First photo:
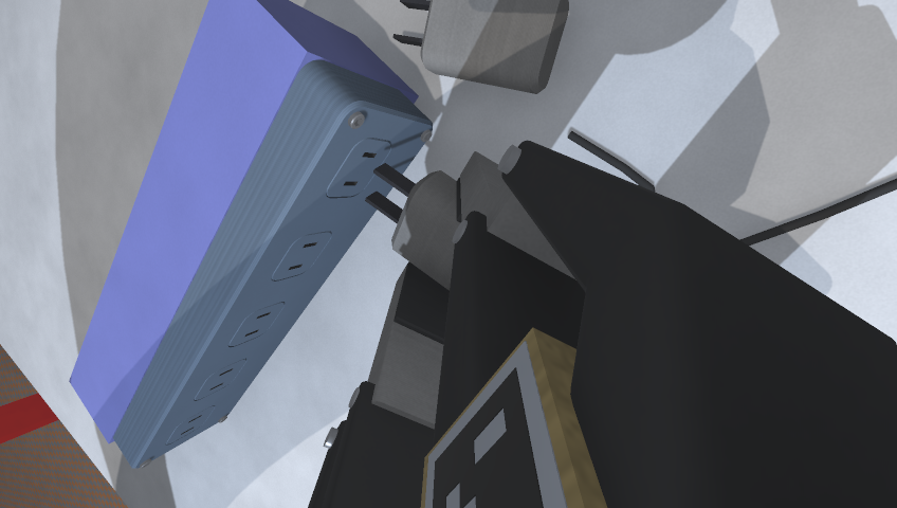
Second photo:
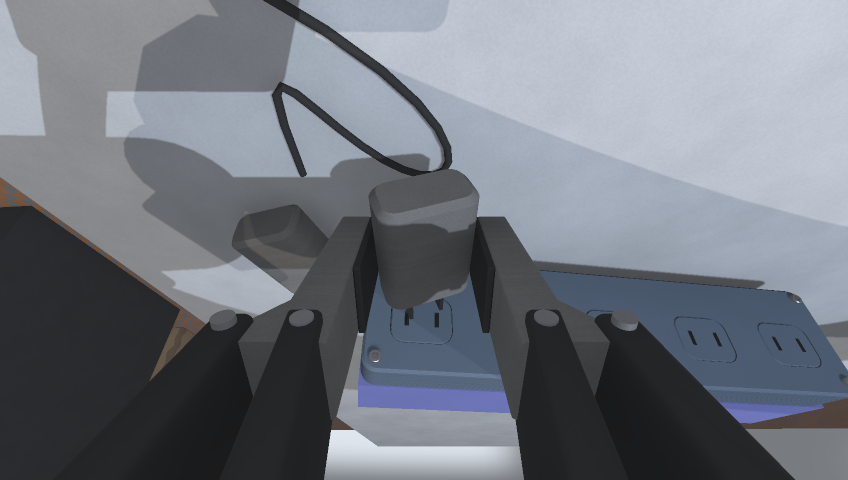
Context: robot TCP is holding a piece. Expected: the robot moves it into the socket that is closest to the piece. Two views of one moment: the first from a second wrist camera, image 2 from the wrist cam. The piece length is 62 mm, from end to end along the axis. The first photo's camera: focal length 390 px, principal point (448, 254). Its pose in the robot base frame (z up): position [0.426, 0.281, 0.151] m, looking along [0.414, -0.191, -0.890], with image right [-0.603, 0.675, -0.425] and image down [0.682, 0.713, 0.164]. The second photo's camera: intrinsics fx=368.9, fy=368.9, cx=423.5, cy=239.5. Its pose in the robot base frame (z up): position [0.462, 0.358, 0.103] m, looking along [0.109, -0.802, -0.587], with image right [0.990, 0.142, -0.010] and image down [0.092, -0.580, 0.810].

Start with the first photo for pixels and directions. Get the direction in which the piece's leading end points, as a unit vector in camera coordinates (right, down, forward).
[-0.81, -0.58, 0.12]
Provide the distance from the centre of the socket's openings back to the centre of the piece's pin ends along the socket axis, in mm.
6 mm
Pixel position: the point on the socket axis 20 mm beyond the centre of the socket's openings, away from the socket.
(397, 209)
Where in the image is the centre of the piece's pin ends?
(374, 181)
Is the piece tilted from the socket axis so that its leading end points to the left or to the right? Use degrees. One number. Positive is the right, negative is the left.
-11.0
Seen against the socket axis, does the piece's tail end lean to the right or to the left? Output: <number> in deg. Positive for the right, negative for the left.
11.0
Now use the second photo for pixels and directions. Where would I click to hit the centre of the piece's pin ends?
(423, 308)
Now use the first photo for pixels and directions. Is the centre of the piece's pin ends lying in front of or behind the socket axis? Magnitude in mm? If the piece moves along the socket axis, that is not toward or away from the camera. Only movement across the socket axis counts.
behind, 2 mm
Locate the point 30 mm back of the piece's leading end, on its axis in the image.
(444, 231)
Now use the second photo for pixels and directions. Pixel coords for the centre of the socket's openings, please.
(421, 318)
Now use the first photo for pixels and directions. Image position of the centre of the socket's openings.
(359, 169)
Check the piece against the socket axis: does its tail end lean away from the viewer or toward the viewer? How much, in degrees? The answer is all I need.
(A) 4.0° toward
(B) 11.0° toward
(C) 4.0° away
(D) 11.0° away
C
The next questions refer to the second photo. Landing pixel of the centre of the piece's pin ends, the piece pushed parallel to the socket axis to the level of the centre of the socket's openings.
(421, 315)
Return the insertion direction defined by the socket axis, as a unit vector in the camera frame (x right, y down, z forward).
[-0.14, 0.58, 0.80]
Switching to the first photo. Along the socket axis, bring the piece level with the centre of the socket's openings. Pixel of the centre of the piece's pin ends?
(363, 169)
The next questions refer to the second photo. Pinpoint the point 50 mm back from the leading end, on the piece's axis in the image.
(423, 219)
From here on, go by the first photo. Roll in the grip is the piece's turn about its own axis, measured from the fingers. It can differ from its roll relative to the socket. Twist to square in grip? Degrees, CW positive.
+20.0°
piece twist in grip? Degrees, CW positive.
-20.0°
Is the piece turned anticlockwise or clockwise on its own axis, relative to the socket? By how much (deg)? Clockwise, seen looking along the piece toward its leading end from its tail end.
anticlockwise, 20.0°
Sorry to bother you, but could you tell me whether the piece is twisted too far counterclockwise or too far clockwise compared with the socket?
Counterclockwise
